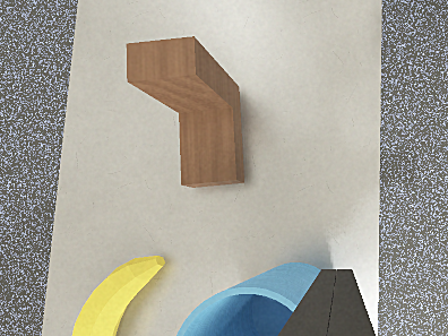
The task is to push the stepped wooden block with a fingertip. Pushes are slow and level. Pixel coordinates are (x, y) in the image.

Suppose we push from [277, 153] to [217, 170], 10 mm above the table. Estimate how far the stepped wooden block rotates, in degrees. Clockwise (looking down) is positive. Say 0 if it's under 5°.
23
